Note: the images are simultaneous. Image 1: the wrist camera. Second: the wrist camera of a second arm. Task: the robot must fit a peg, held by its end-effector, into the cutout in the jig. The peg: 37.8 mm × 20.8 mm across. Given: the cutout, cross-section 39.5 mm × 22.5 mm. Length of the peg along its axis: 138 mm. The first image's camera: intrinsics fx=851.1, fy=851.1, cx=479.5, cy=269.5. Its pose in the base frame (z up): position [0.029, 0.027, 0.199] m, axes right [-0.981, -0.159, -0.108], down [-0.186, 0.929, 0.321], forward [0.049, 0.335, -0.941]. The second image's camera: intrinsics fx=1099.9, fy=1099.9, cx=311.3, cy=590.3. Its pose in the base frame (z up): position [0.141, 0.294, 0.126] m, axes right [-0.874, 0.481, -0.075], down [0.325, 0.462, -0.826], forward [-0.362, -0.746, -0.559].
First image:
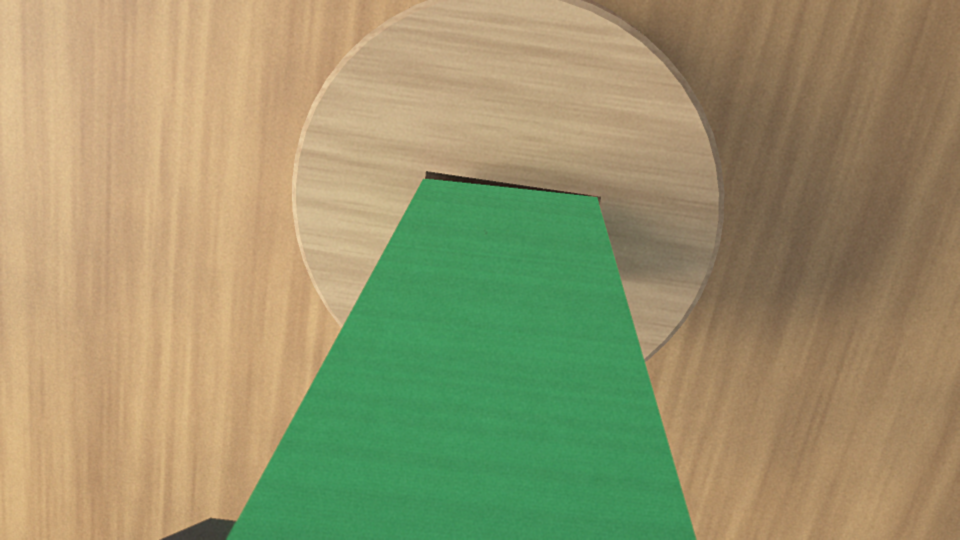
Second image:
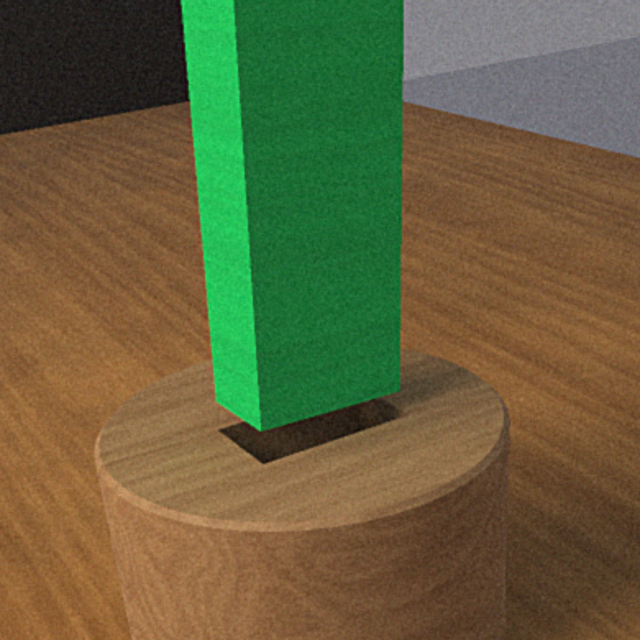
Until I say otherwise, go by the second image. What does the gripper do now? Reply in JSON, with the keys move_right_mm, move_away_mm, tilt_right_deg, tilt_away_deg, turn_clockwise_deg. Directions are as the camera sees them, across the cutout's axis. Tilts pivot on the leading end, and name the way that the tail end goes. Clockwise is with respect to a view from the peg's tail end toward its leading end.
{"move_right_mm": 0.6, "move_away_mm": -1.2, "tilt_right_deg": -2, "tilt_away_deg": -1, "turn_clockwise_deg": 2}
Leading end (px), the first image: [504, 233]
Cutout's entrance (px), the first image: [506, 231]
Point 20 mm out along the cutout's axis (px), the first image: [498, 258]
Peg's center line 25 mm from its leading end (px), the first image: [500, 270]
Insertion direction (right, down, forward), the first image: [0.11, -0.32, 0.94]
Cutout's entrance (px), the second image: [313, 422]
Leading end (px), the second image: [308, 396]
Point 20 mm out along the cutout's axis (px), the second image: [306, 341]
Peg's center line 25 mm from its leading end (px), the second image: [304, 290]
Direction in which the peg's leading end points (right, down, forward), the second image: [0.03, 0.84, 0.54]
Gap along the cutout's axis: 6 mm
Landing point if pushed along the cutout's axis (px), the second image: [310, 420]
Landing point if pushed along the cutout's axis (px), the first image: [506, 226]
